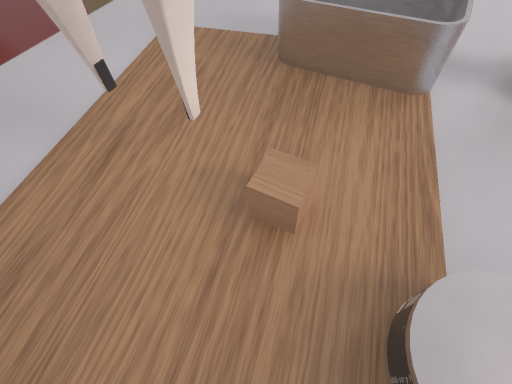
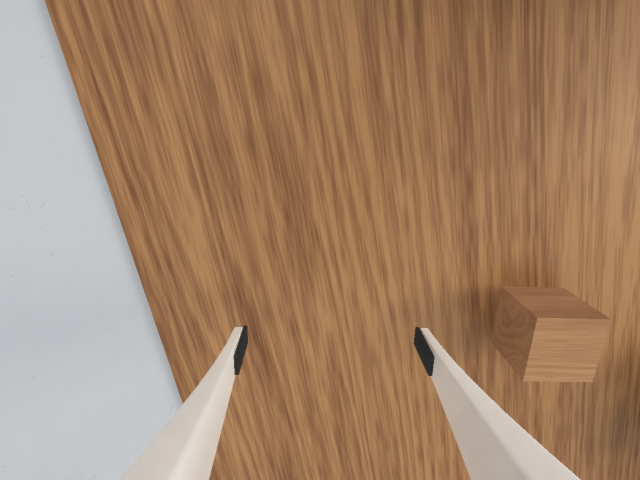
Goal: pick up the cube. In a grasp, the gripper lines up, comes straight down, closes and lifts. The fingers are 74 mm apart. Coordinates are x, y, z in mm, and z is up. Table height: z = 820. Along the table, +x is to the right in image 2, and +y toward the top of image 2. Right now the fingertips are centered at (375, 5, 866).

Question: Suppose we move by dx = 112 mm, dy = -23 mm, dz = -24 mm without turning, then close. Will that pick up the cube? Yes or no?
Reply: Yes

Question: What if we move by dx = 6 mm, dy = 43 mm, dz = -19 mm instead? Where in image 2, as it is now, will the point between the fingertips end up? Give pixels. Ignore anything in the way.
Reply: (344, 228)

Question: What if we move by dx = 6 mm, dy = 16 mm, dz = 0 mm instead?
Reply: (344, 301)

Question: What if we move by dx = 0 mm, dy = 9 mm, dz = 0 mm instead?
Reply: (331, 316)

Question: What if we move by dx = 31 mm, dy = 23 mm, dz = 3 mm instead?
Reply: (406, 289)

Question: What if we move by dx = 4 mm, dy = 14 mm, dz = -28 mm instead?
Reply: (336, 279)

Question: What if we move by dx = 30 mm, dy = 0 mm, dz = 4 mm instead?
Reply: (401, 339)
